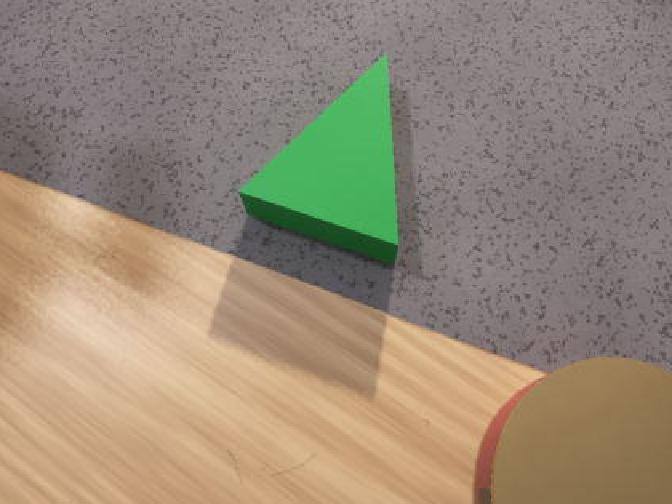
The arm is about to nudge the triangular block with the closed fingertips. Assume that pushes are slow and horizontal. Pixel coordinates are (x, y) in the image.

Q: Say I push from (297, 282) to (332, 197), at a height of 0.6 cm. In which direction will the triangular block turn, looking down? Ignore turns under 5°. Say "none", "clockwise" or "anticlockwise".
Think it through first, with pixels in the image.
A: In the image, it goes mostly up.
The center of mass is at (343, 169). Projected to the push's height, it's at (343, 176).
The push's line passes through the center of mass.
Pushing up, through the center of mass, slides it with almost no turn.
Answer: none
